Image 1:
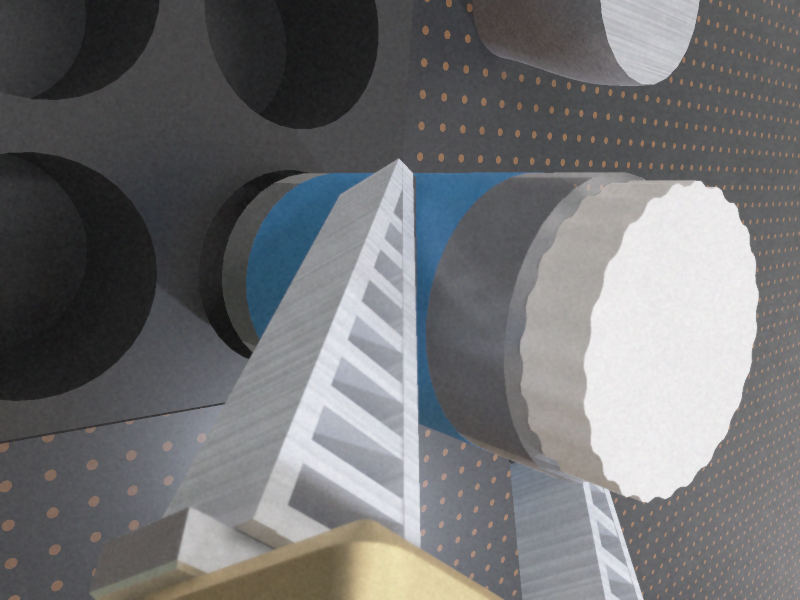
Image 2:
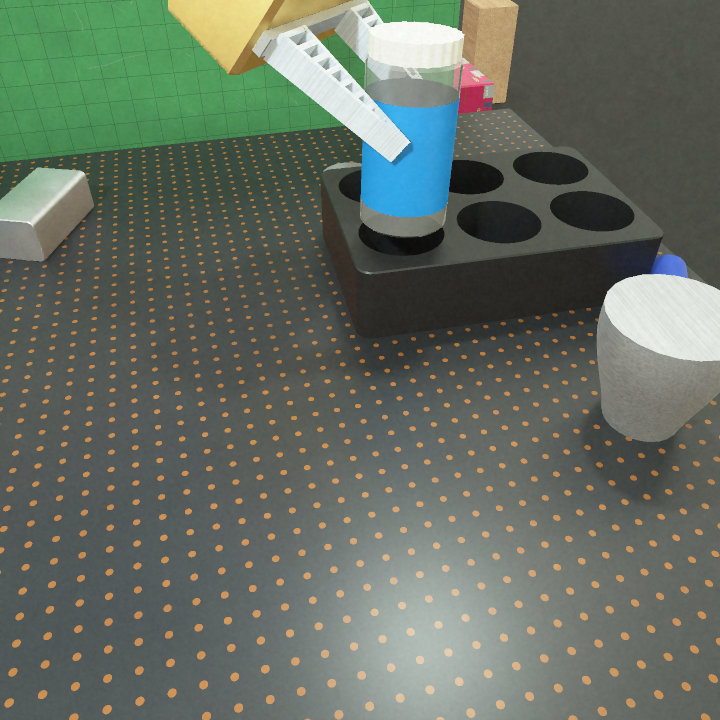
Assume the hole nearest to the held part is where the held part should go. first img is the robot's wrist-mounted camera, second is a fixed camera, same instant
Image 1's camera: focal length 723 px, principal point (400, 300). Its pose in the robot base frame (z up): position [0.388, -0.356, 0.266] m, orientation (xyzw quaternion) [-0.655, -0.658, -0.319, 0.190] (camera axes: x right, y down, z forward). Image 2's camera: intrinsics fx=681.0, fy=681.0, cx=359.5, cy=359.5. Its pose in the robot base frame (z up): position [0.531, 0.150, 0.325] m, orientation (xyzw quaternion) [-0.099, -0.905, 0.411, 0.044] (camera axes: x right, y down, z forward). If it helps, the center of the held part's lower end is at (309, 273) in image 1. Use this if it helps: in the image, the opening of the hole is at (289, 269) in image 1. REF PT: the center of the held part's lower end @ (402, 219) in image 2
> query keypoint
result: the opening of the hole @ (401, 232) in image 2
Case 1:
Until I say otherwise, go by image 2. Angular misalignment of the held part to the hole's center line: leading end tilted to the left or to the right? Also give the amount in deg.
1.6° left
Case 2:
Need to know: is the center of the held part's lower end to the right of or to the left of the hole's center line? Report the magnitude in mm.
0 mm
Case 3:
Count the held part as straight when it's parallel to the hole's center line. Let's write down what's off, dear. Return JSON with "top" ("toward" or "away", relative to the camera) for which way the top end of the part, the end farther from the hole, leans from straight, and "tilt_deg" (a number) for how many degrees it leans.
{"top": "away", "tilt_deg": 3.2}
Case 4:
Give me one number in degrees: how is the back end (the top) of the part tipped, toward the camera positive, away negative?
-3.2°
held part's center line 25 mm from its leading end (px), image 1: (361, 282)
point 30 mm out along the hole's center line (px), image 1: (352, 284)
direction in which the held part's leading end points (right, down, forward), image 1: [-0.64, -0.13, 0.76]
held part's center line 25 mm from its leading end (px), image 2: (405, 183)
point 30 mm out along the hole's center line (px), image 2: (403, 191)
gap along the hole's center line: 10 mm
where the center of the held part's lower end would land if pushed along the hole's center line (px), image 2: (401, 232)
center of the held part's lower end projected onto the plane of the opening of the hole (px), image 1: (289, 268)
